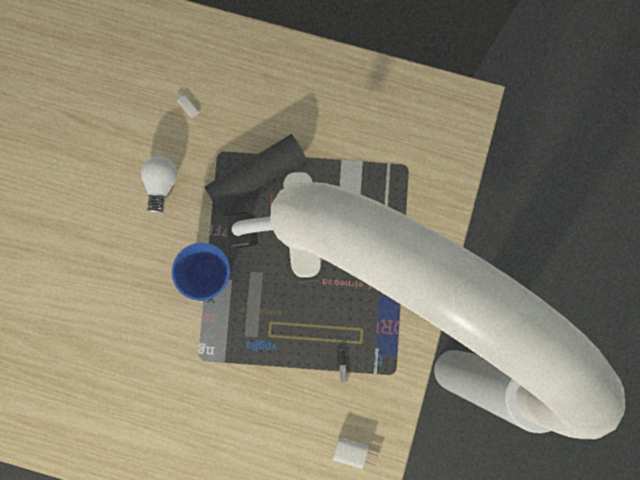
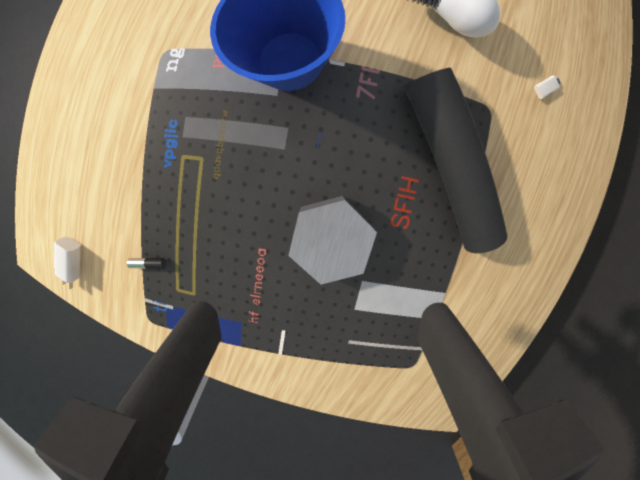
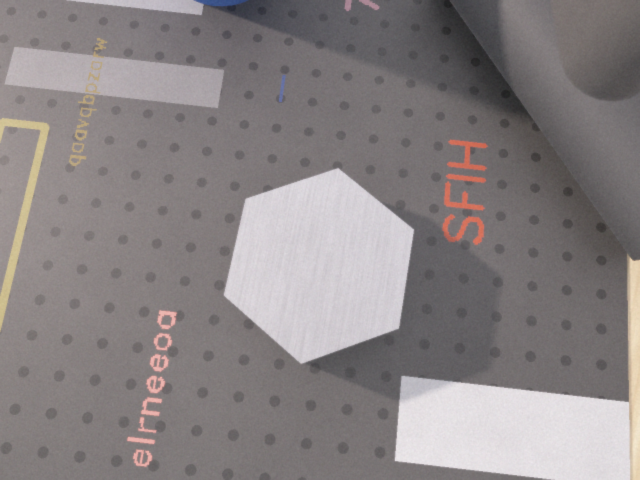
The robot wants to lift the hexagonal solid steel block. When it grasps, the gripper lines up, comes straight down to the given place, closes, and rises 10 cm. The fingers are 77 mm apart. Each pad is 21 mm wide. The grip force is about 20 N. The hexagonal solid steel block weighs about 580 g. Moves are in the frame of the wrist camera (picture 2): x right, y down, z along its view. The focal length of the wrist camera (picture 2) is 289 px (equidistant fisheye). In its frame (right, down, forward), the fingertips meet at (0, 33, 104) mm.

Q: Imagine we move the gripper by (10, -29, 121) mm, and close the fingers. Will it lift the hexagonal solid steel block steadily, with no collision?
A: No

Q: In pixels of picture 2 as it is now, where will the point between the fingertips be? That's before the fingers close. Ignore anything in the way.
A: (333, 244)

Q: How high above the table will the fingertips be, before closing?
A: 21 mm

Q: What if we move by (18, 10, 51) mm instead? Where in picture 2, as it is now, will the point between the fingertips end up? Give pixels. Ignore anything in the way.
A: (351, 317)

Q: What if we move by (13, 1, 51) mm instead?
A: (343, 302)
